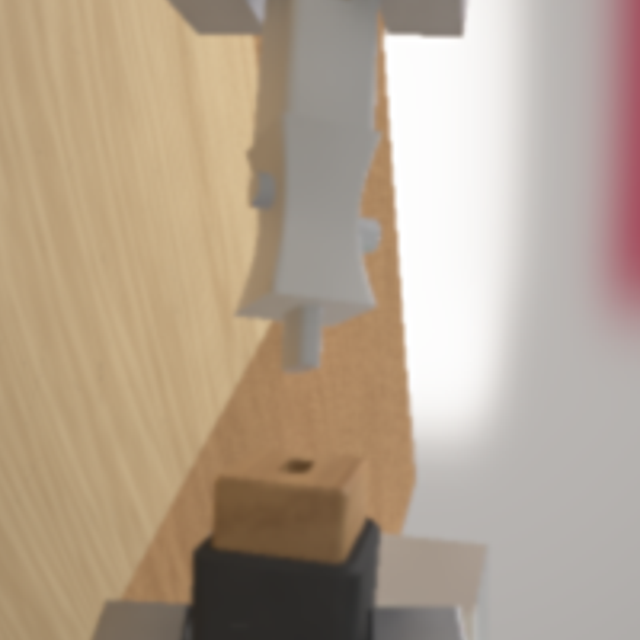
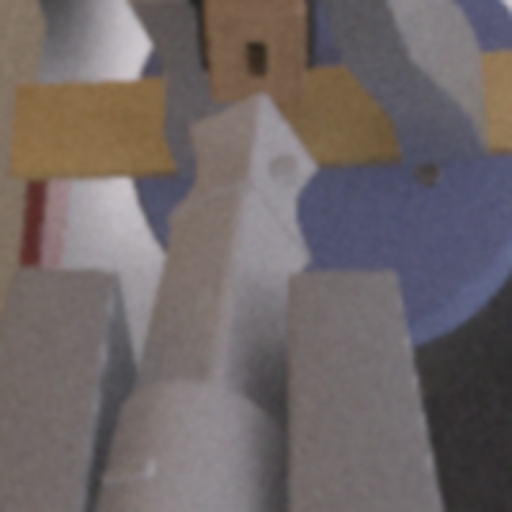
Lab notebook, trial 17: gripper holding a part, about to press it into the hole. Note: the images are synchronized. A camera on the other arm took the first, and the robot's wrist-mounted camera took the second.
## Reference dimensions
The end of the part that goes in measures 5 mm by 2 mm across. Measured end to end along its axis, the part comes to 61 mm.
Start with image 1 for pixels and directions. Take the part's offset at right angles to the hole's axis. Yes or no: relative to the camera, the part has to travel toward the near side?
No
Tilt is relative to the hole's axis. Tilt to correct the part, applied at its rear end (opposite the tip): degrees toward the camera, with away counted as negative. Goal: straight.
14°
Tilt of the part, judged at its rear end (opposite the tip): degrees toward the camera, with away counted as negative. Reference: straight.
-14°
